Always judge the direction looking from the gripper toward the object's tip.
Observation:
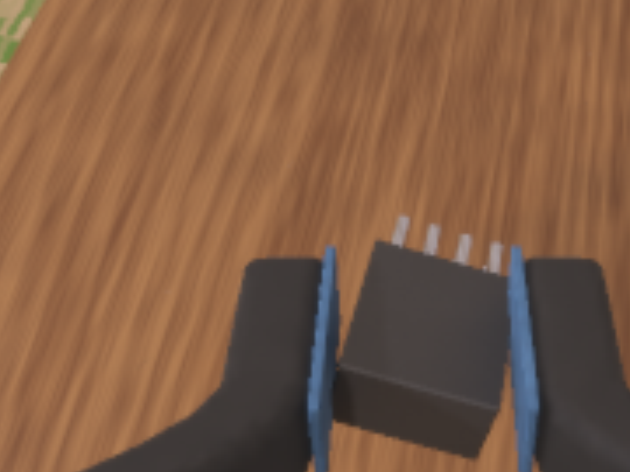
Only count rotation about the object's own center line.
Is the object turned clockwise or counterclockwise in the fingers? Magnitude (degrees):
Clockwise, 14°
